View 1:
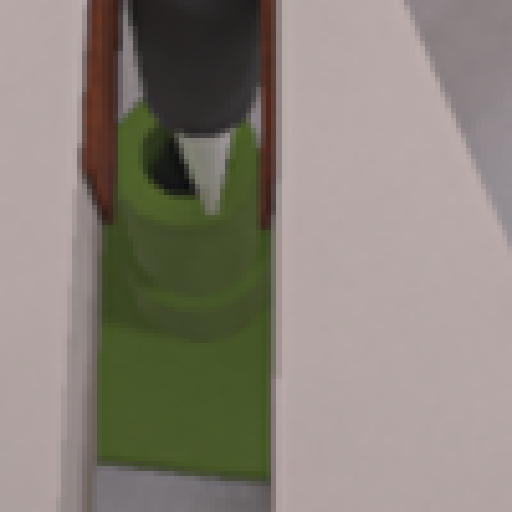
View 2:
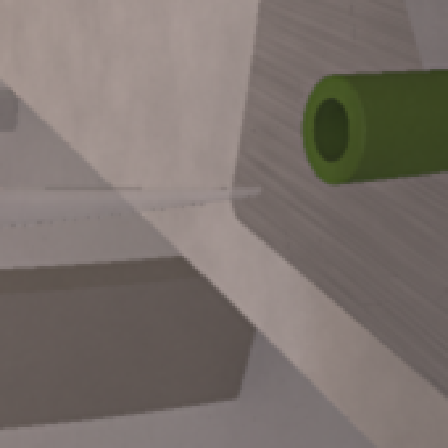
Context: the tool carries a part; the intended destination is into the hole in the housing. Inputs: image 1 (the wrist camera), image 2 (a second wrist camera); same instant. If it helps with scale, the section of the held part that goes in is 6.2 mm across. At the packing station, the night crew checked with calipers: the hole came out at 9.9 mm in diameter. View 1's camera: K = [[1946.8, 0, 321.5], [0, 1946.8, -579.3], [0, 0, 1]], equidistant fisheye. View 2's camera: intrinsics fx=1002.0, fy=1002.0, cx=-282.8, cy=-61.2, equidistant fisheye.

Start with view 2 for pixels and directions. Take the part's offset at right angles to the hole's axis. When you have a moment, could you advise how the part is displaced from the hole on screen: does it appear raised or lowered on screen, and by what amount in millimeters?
Lowered, 8.0 mm
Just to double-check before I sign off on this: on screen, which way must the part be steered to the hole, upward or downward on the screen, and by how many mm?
Upward, 8.0 mm
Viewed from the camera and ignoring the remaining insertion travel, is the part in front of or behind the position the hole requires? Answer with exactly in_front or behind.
in_front
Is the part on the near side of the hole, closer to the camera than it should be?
Yes
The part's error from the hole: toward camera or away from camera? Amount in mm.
Toward camera, 6.7 mm.
